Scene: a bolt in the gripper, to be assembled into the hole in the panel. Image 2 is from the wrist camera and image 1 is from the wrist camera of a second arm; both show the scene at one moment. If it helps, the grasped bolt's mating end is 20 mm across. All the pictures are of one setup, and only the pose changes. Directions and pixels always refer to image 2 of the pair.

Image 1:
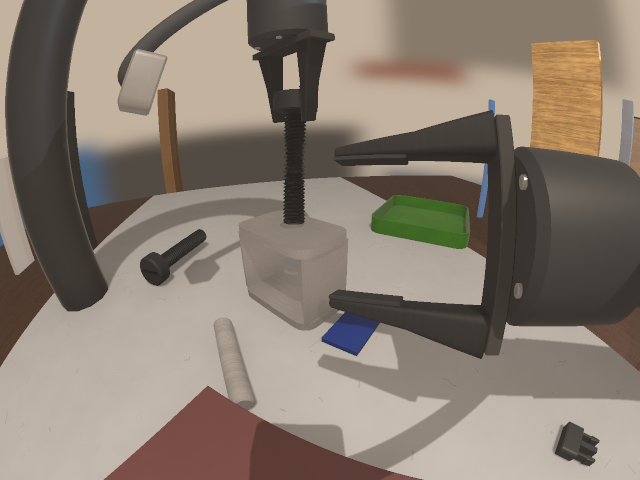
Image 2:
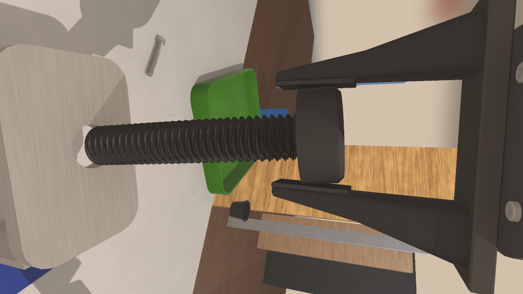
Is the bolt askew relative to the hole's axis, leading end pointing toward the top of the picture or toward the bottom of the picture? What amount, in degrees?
down, 4°

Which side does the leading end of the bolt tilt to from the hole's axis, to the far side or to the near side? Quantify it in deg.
near side, 5°
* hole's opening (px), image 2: (93, 146)

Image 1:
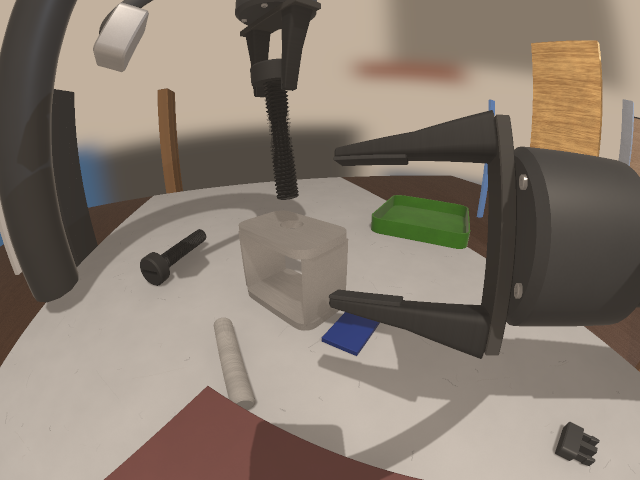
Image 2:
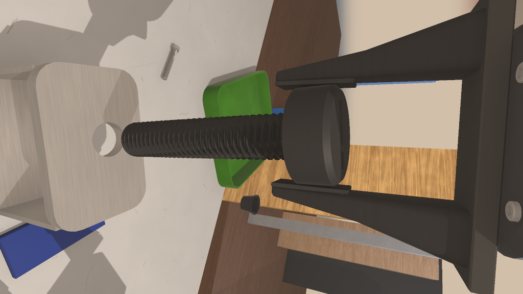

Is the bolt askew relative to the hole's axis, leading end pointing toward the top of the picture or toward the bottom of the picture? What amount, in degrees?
down, 3°

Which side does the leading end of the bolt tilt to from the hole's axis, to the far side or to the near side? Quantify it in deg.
far side, 4°
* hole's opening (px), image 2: (109, 139)

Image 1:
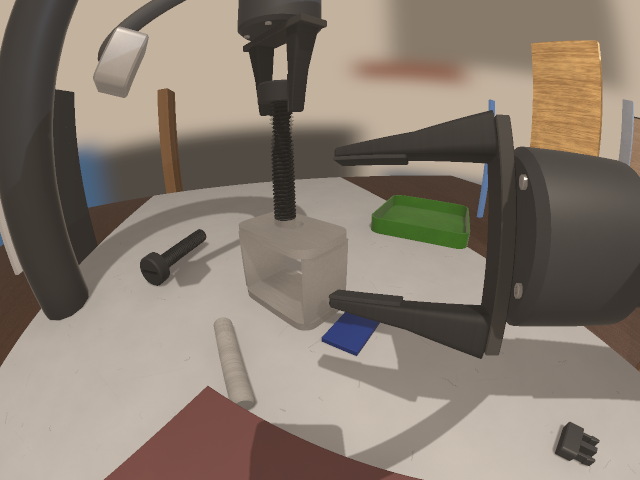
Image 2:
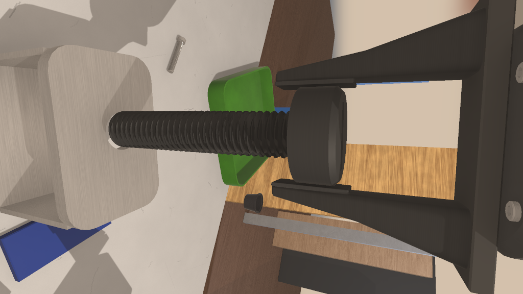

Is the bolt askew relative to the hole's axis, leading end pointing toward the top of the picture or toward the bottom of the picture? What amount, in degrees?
0°

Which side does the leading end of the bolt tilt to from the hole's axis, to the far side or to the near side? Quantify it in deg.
0°
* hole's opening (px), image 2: (122, 131)

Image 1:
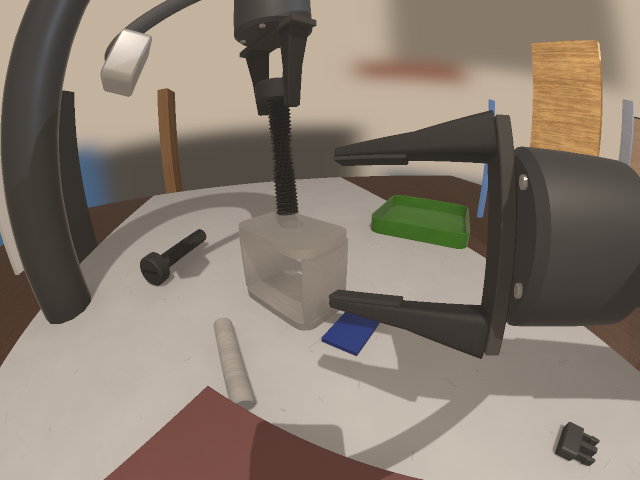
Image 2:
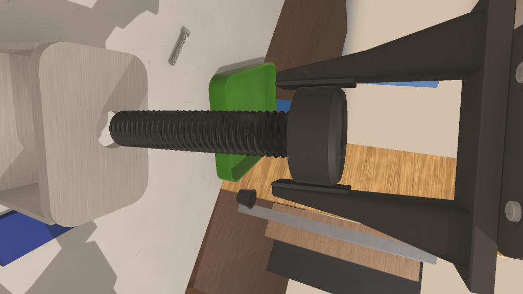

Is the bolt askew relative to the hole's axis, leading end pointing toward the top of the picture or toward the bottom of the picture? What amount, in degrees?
down, 5°

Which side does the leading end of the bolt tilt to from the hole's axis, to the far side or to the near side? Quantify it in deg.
far side, 1°
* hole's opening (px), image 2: (113, 129)

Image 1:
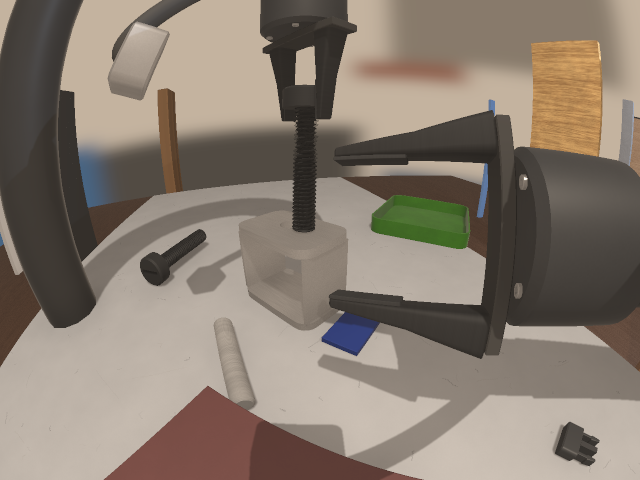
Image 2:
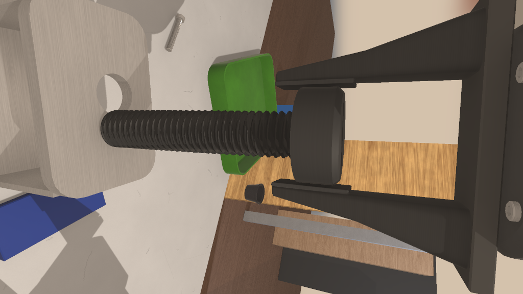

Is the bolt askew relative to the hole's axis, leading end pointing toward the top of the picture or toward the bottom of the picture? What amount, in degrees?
0°

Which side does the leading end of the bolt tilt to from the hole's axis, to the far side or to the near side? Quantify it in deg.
near side, 3°
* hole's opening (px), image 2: (115, 94)

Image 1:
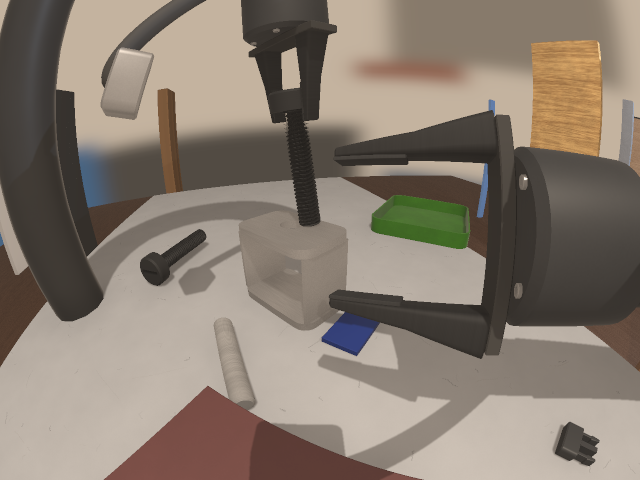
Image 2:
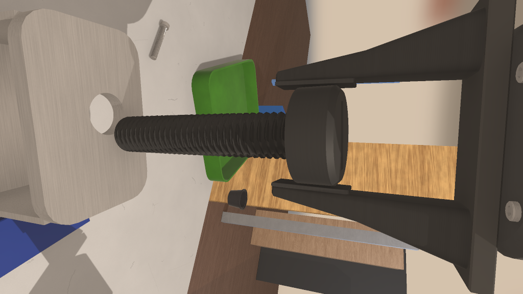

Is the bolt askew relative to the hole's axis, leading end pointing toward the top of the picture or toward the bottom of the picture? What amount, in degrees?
down, 2°

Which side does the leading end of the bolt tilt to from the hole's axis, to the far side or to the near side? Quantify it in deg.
far side, 7°
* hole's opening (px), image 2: (108, 114)
